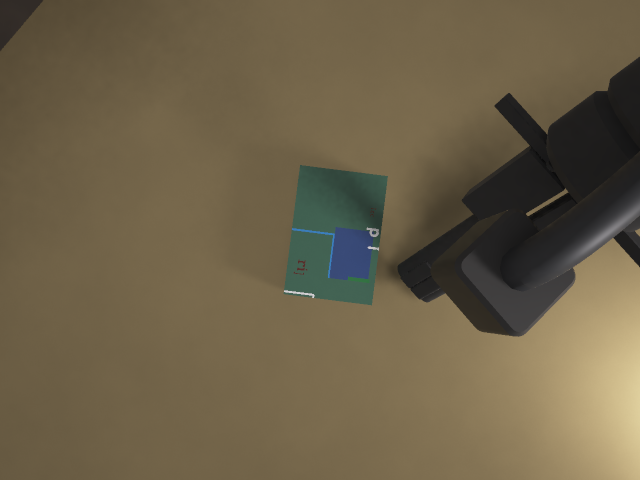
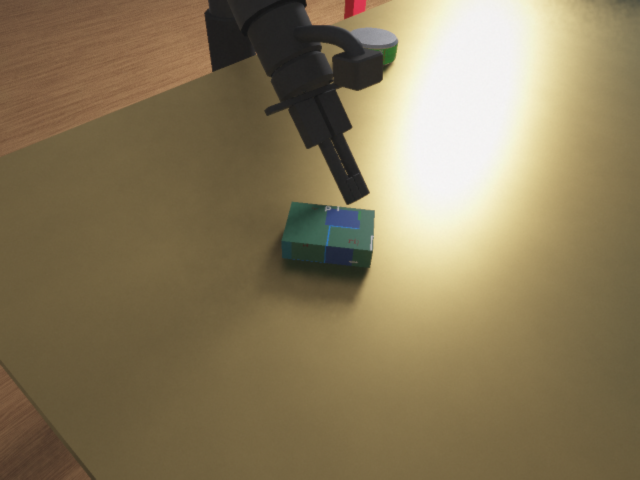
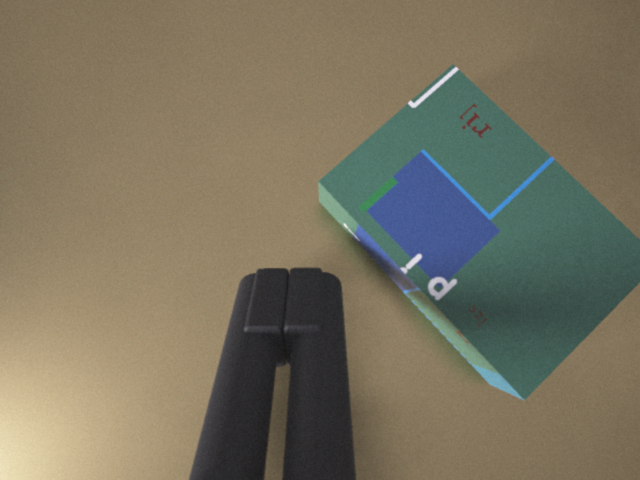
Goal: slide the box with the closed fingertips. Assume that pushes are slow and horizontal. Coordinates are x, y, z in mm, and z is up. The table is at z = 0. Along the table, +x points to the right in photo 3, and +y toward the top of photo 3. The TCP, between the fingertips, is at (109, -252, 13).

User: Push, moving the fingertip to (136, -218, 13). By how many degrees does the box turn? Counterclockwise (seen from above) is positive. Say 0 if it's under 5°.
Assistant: -29

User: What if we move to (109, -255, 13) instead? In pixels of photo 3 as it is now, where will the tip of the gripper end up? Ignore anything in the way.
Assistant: (290, 297)

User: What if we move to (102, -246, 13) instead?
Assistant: (270, 267)
